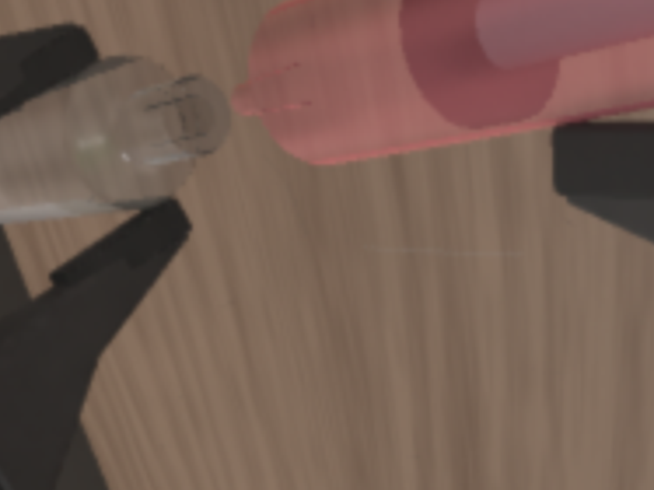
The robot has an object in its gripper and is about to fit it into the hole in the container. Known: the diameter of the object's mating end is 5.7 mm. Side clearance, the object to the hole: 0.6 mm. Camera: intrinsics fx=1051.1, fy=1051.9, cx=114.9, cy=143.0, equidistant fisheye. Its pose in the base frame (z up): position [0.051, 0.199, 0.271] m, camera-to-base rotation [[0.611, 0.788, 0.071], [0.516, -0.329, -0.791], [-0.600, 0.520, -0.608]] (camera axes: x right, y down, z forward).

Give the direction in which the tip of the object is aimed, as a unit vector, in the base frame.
[-0.13, -0.97, -0.19]

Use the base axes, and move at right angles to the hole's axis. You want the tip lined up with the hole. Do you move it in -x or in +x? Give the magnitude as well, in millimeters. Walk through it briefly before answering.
Move down in the image ≈ 0.5 mm, along [0.91, -0.20, 0.35]
Move away from the camera ≈ 4.1 mm, along [0.38, 0.15, -0.91]
x: 0.5 × 0.91 + 4.1 × 0.38 = 2.0 mm
=> 2.0 mm +x

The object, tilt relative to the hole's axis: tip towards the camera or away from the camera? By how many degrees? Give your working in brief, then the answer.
If it were straight, the object would be seen about 35° from end-on
It's seen about 36° from end-on
Its rear end leans 36 - 35 = 1° away from the camera, so its tip points towards the camera
=> 1° towards

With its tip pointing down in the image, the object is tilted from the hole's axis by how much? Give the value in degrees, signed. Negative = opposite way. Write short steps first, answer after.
Tip at (244, 100)
50 mm back along its center line: (507, 28)
If it were straight, that would be at (502, 35)
The difference has a component of 5.7 px up in the image
At about 9.39 px/mm, that's 5.7 / 9.39 = 0.6 mm
Its rear end leans asin(0.6 / 50) = 1° that way, so its tip points down in the image
=> 1

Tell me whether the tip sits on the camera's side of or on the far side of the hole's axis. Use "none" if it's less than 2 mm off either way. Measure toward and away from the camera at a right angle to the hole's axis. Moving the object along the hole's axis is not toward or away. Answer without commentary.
camera's side

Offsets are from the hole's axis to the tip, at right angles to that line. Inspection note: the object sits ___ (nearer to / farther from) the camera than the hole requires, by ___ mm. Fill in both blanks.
Nearer to, 4.1 mm

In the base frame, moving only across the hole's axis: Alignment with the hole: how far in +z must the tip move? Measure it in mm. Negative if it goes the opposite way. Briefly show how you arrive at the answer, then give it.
Move down in the image ≈ 0.5 mm, along [0.91, -0.20, 0.35]
Move away from the camera ≈ 4.1 mm, along [0.38, 0.15, -0.91]
z: 0.5 × 0.35 + 4.1 × -0.91 = -3.6 mm
=> -3.6

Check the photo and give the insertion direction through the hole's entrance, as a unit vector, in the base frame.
[-0.13, -0.97, -0.21]

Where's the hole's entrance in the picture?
(197, 115)

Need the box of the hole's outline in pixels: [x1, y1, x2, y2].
[178, 94, 215, 136]

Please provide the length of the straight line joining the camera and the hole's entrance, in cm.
17.0 cm

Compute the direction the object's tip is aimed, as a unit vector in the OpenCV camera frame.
[-0.47, 0.12, 0.88]

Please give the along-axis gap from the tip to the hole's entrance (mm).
19.7

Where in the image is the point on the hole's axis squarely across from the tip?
(267, 98)

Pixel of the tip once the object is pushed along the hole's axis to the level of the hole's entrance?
(175, 117)
